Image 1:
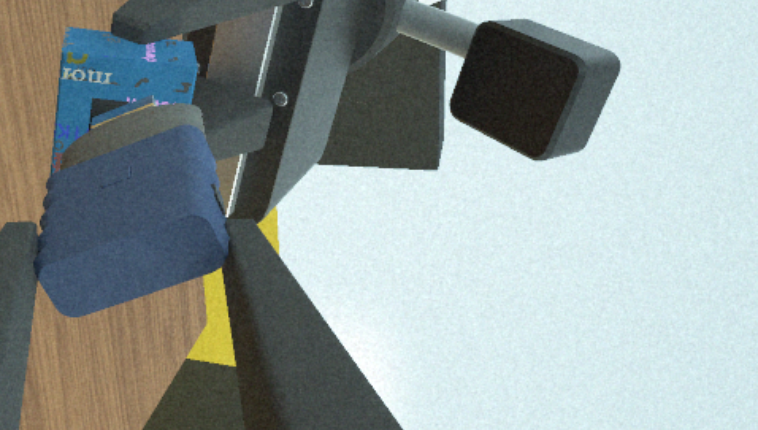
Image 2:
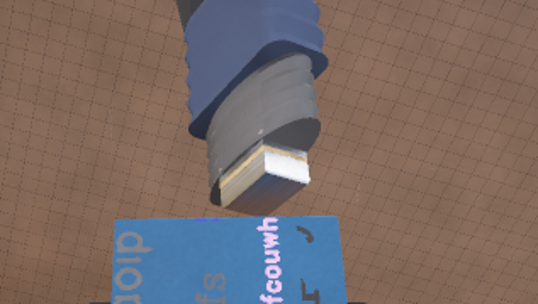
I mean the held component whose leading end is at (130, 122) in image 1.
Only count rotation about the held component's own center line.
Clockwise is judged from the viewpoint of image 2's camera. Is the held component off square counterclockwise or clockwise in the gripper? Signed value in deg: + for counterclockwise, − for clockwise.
-23

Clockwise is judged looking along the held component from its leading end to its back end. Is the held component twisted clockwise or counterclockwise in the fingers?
Clockwise

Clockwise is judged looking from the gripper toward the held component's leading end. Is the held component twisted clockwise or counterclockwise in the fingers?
Counterclockwise

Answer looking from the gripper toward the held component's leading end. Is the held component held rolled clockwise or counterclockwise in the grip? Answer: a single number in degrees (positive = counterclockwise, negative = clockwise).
23
